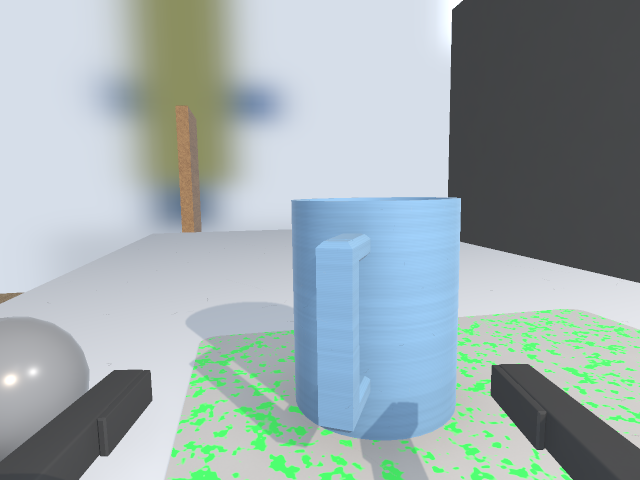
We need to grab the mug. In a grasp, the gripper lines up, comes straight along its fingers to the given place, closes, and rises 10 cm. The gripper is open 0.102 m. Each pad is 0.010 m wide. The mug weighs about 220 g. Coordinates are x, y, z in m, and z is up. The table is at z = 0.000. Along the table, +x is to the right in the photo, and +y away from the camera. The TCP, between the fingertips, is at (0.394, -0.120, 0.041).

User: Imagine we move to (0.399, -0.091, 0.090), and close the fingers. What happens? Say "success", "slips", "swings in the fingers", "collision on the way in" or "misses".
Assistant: misses

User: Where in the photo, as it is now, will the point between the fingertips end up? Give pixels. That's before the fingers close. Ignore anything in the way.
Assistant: (332, 214)

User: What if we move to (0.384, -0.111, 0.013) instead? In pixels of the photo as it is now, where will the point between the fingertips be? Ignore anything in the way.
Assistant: (291, 448)

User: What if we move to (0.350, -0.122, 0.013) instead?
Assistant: (177, 474)

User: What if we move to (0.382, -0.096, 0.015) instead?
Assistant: (288, 420)

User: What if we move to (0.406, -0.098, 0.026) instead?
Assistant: (353, 392)
